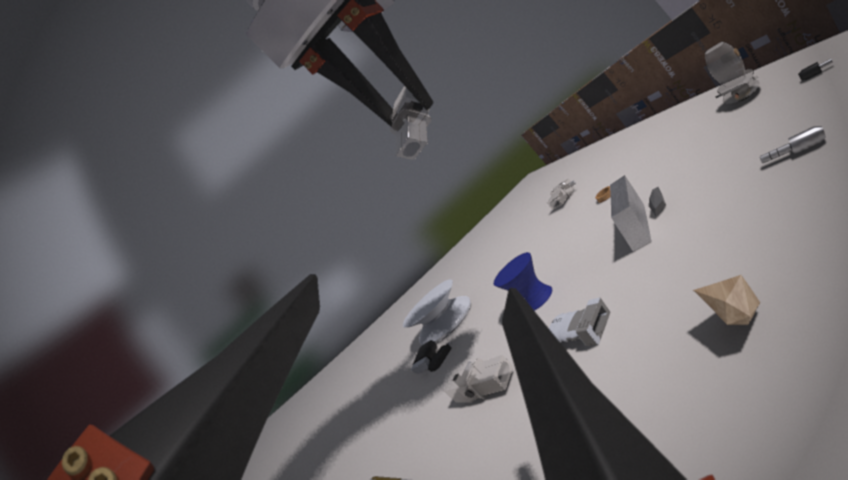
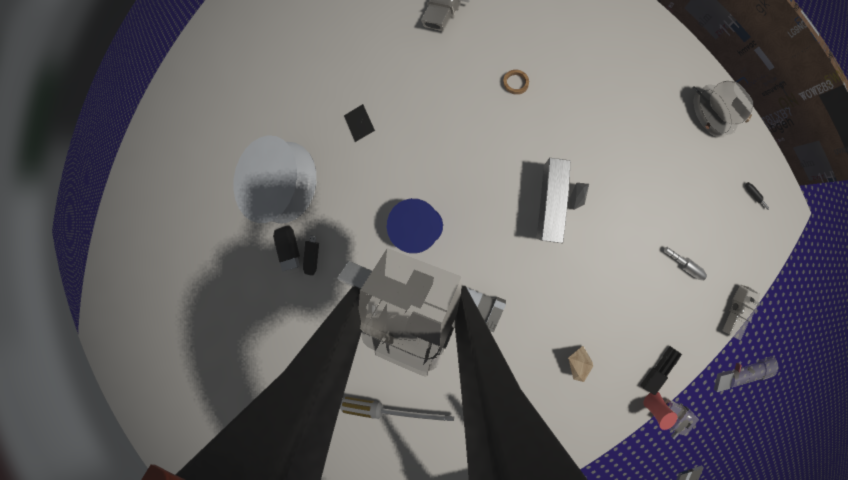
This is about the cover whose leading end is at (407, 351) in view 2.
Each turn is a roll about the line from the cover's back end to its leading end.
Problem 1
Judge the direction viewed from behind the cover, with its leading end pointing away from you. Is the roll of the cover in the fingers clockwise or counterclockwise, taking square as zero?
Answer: clockwise
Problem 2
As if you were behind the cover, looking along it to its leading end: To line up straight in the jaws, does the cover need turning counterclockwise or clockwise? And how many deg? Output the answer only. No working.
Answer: counterclockwise, 20.2 degrees
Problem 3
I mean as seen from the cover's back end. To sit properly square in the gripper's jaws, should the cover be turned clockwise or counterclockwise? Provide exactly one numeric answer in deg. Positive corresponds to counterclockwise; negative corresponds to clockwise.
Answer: 20.2
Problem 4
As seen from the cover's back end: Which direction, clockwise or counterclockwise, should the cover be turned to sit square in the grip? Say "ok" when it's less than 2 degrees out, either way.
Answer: counterclockwise
